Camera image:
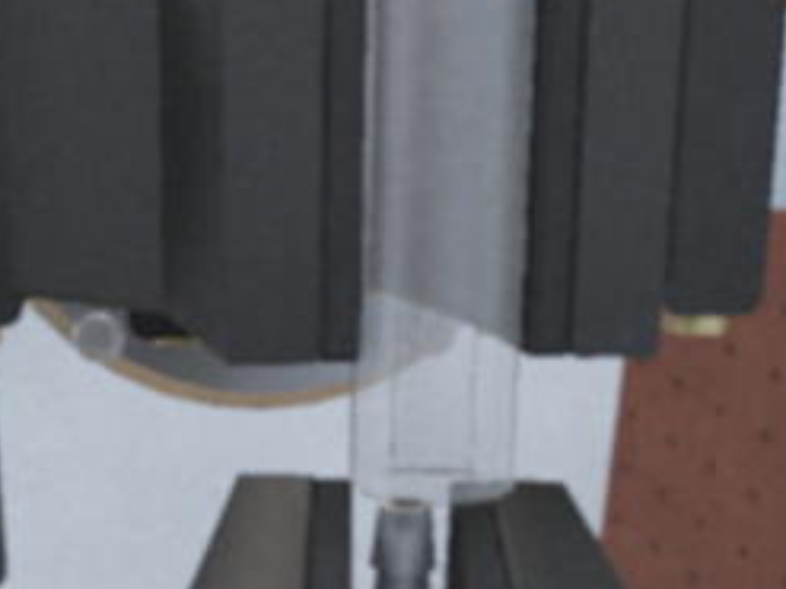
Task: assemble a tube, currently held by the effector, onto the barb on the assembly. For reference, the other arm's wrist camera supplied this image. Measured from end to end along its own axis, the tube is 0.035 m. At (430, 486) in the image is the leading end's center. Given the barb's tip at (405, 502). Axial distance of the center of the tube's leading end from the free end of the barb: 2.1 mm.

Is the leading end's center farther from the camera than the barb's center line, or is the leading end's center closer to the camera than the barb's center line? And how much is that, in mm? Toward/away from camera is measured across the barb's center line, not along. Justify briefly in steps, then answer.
Leading end at (430, 486), barb at (405, 502)
Gap along the axis ≈ 2.1 mm
Pushed straight on, it lands at (429, 520)
Its miss has a component of 17.1 px closer to the camera
Scale that way ≈ 5.26 px/mm
Offset = 17.1 / 5.26 = 3.3 mm
Answer: 3.3 mm closer

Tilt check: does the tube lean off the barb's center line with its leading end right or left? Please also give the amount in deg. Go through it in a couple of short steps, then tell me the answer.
Leading end at (430, 486)
20 mm back along its center line: (441, 128)
If it were straight, that would be at (447, 129)
The difference has a component of 5.9 px left
At about 18.65 px/mm, that's 5.9 / 18.65 = 0.3 mm
Its rear end leans asin(0.3 / 20) = 1° that way, so its leading end points right
Answer: 1° right

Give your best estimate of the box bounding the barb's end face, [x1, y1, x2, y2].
[378, 494, 432, 510]

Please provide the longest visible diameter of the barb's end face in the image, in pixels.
54

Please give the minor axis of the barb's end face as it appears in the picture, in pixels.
16

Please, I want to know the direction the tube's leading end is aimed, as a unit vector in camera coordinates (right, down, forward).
[-0.01, 0.97, 0.26]
